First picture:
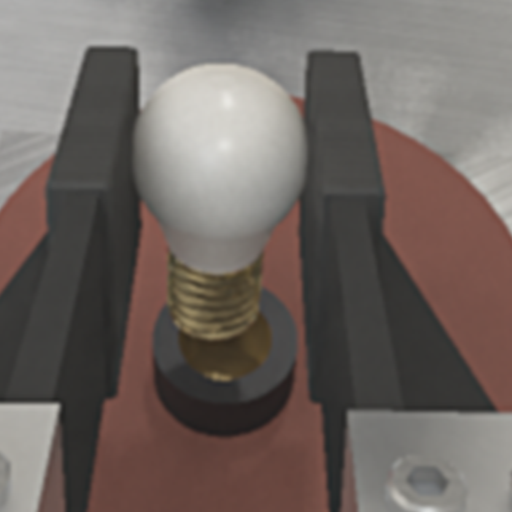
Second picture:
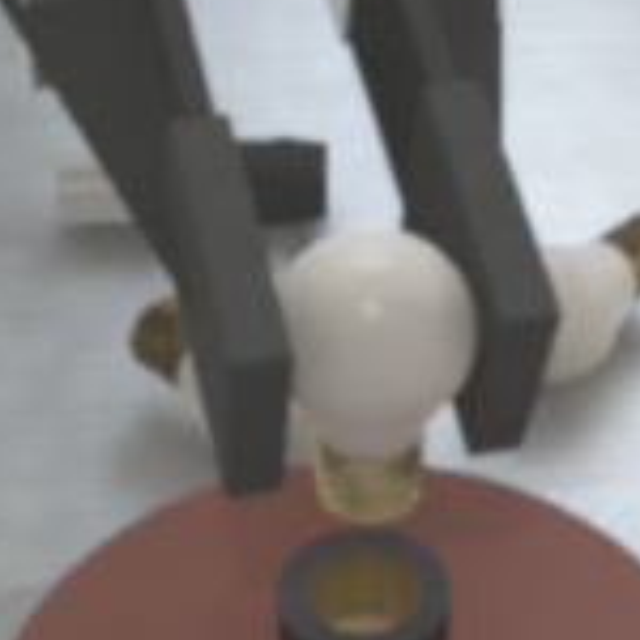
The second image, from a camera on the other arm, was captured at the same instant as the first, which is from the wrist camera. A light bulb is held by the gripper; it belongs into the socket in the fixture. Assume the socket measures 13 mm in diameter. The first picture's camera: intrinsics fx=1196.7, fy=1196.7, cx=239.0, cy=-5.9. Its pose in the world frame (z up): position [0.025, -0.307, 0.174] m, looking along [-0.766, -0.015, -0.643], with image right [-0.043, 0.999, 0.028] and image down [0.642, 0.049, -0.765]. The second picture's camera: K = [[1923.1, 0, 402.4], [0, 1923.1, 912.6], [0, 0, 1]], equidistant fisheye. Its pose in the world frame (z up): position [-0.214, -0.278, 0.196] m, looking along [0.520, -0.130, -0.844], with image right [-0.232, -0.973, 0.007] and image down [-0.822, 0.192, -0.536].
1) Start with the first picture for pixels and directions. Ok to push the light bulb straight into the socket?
Not yet. Swing the light bulb's top 7 deg toward the camera, pivoting on its leading end. Shift the light bulb 0.2 cm right and 0.4 cm away from the camera. Then slide it straight in.
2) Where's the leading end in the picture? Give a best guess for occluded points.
(213, 305)
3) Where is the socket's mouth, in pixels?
(225, 337)
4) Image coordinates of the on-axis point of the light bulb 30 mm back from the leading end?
(221, 121)
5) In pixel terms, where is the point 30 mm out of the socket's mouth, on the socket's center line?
(230, 192)
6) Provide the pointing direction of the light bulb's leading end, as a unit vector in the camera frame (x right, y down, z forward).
[-0.04, 0.84, 0.54]
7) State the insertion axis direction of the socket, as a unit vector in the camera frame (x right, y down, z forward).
[-0.03, 0.77, 0.64]
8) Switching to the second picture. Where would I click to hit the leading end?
(368, 485)
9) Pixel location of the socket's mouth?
(363, 589)
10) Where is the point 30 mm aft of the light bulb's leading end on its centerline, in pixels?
(372, 298)
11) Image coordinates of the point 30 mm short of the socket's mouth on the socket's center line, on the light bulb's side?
(360, 394)
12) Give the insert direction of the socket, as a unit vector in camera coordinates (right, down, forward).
[-0.01, 0.54, 0.84]
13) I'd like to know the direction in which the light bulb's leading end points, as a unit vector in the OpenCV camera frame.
[-0.03, 0.43, 0.90]
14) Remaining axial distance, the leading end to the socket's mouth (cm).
1.3 cm
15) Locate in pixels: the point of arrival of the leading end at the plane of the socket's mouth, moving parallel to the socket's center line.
(369, 562)
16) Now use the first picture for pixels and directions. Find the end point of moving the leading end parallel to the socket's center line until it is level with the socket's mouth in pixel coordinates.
(211, 362)
